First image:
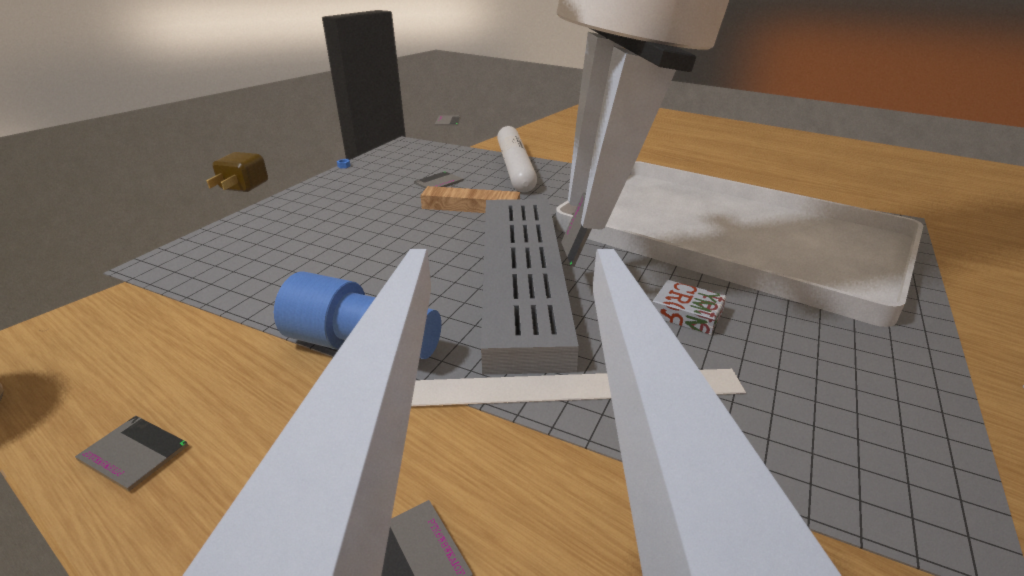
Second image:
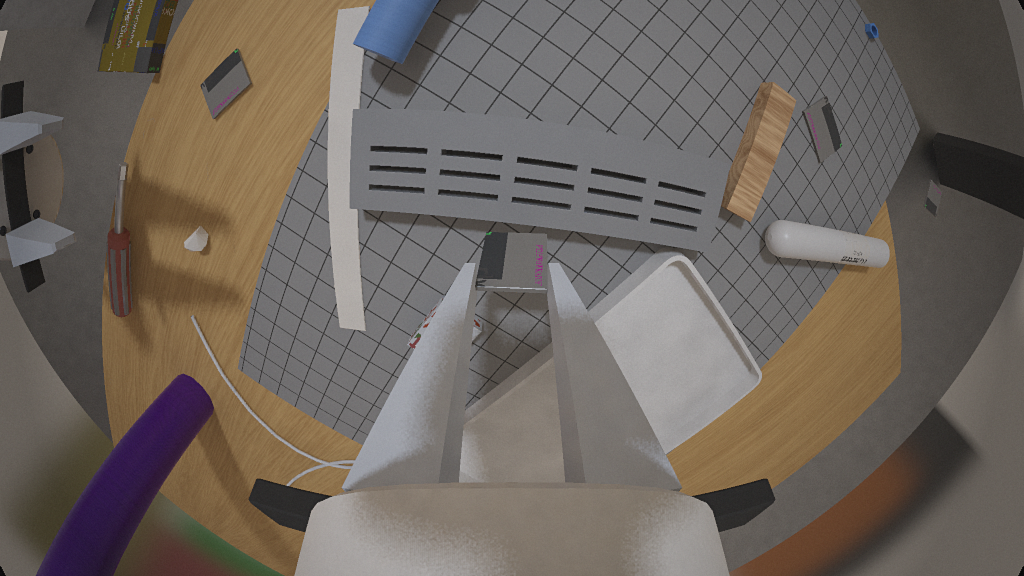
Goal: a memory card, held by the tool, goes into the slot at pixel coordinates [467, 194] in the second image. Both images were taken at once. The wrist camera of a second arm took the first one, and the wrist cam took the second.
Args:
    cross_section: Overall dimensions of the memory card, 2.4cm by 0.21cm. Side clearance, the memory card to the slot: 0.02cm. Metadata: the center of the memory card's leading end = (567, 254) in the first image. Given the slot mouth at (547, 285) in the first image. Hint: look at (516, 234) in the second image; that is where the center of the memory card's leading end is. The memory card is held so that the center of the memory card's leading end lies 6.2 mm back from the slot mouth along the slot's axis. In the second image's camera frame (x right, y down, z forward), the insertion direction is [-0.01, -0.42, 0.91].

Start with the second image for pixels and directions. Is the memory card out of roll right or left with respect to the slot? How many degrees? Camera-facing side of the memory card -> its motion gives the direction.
7° left
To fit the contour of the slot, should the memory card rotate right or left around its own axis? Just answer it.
Right
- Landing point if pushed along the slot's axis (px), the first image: (566, 264)
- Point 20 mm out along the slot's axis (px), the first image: (548, 250)
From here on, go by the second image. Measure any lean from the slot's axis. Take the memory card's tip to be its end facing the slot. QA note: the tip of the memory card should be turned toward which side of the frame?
Left
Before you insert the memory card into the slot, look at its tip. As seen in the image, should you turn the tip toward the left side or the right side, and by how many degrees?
The left side, 4 degrees
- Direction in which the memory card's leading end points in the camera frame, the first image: [-0.32, 0.79, 0.53]
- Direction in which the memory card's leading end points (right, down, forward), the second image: [0.07, -0.68, 0.73]
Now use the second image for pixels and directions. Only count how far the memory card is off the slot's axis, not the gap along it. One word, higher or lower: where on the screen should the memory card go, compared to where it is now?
higher
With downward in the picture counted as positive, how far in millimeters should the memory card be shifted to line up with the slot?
-15.1 mm
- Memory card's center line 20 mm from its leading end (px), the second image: (513, 266)
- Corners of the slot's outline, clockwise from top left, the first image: (543, 273), (547, 273), (551, 297), (546, 298)
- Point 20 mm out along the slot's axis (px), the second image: (461, 205)
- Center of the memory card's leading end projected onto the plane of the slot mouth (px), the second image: (516, 230)
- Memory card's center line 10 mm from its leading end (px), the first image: (574, 238)
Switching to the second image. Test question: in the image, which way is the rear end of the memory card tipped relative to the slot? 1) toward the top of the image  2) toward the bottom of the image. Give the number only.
2
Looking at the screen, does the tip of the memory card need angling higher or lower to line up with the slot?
Lower
